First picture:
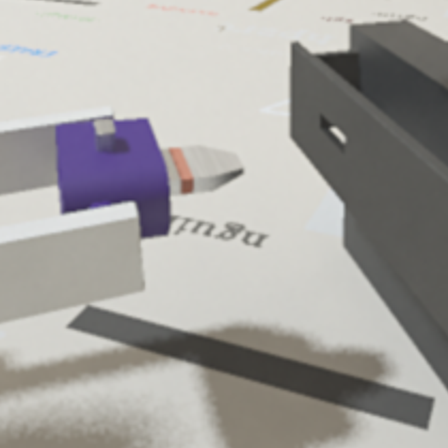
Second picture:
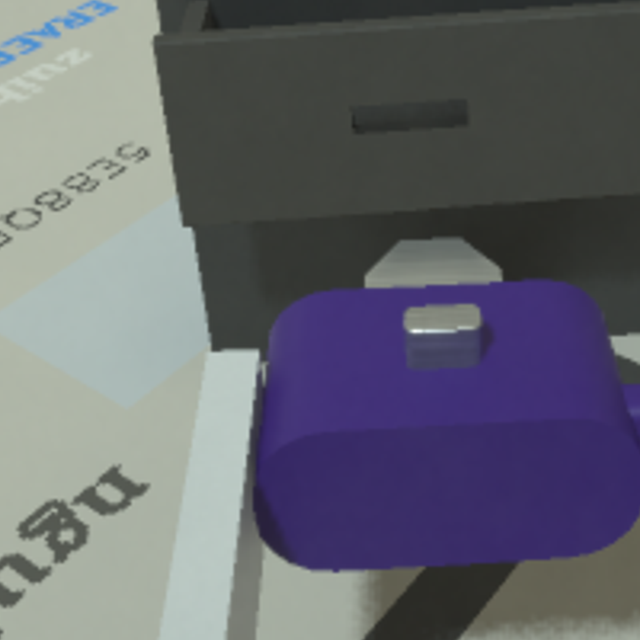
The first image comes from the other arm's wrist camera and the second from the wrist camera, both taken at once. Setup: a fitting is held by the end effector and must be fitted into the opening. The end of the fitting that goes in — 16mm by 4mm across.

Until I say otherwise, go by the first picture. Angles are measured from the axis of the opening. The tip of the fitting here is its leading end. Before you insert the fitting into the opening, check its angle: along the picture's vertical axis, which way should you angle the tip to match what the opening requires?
Up

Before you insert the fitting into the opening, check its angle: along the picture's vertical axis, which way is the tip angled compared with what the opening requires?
Down

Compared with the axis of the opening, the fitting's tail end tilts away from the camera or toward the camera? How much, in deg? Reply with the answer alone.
1.6° toward

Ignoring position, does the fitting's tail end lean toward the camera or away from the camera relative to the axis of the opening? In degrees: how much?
1.6° toward

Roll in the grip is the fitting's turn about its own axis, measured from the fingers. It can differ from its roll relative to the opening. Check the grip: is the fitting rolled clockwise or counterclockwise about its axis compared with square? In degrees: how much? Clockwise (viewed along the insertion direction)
0.0°
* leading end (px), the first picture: (239, 163)
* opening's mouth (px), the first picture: (331, 132)
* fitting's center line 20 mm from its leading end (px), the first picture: (157, 172)
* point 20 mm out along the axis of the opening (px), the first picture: (256, 143)
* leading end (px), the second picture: (429, 245)
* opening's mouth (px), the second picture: (410, 116)
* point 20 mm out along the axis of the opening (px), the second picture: (414, 197)
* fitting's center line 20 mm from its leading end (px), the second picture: (438, 348)
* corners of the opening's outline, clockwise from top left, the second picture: (350, 106), (467, 98), (469, 126), (353, 134)
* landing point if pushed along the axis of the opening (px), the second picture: (422, 140)
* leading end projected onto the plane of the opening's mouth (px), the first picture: (333, 150)

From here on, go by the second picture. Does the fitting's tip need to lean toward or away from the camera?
It needs to lean toward the camera.

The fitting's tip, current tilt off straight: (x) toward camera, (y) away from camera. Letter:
y

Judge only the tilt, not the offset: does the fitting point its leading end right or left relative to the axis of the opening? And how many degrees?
0.5° left
